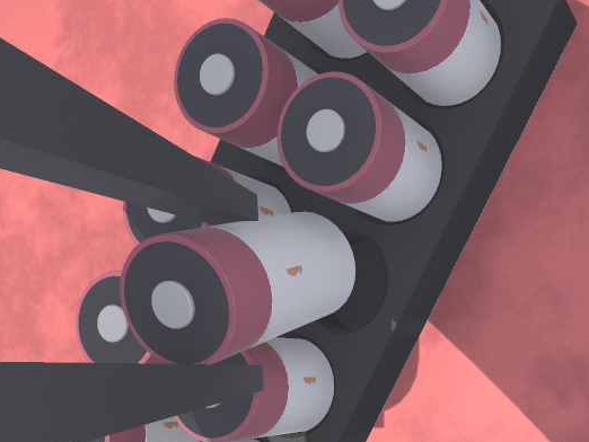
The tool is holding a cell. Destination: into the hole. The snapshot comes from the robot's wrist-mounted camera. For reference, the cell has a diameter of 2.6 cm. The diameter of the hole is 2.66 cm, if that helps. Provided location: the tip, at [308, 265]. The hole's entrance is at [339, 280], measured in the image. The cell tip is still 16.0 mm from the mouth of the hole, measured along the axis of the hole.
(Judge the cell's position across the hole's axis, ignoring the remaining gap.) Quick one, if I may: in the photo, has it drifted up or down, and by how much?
Up, 2.0 mm
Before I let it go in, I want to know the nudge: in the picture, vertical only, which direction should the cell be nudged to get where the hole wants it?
Down
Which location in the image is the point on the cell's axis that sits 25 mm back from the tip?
[250, 282]
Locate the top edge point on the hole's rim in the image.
[349, 231]
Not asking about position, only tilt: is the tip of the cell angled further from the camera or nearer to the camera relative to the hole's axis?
Further
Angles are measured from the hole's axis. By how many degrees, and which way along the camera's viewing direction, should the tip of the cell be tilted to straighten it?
4° toward the camera
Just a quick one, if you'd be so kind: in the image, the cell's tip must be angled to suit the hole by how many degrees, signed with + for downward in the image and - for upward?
+15°
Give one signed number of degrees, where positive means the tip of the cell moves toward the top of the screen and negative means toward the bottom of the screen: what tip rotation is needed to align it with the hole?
-15
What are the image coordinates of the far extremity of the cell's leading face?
[262, 255]
